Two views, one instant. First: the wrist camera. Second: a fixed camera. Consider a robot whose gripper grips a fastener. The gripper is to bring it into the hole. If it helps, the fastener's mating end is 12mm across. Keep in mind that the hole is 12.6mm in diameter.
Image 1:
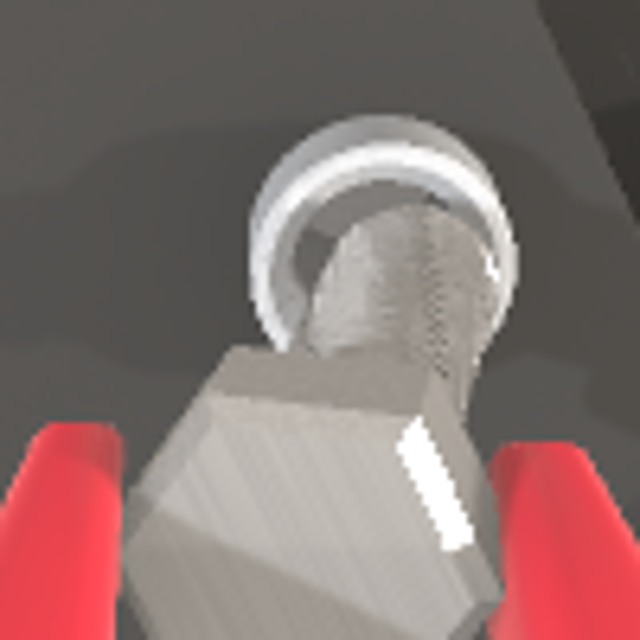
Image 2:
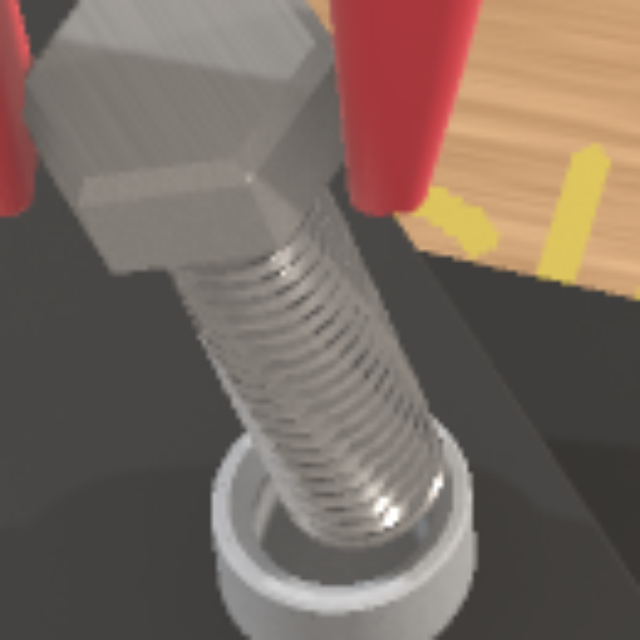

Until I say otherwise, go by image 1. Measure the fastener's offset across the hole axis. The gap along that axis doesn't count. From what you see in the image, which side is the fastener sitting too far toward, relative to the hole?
The right
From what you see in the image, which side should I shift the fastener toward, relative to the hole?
The left
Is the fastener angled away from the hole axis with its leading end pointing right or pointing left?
right
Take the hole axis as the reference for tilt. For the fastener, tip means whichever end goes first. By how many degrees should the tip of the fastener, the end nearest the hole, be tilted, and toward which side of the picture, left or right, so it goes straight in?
11° to the left
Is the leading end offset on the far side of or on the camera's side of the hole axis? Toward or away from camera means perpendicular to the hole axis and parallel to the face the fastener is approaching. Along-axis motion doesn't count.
far side
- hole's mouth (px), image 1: (383, 274)
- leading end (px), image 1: (413, 285)
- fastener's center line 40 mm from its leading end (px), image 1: (321, 511)
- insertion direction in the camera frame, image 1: [0.09, -0.44, 0.89]
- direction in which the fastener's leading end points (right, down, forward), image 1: [0.29, -0.43, 0.85]
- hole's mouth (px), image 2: (341, 496)
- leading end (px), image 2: (367, 479)
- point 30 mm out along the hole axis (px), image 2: (318, 244)
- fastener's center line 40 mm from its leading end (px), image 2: (210, 147)
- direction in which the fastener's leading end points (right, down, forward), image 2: [0.16, 0.68, 0.72]
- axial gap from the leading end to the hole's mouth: 2.2 mm
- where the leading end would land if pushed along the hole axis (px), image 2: (368, 496)
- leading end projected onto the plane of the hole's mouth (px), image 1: (410, 275)
